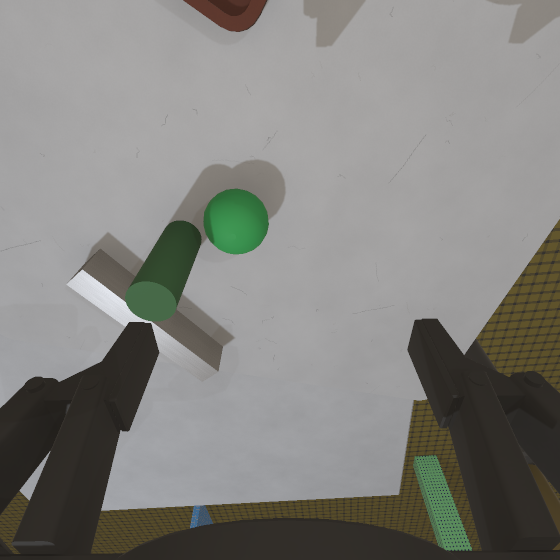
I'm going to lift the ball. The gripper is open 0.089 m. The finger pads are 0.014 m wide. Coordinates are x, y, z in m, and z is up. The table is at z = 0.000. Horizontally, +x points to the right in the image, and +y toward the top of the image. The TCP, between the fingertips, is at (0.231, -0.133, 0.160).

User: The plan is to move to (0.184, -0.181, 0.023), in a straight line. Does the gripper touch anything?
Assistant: Yes

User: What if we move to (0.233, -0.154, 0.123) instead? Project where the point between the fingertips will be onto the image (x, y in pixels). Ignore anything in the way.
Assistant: (286, 315)

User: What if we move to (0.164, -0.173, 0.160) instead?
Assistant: (118, 408)

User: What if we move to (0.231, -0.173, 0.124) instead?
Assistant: (281, 346)

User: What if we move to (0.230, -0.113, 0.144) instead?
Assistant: (278, 263)
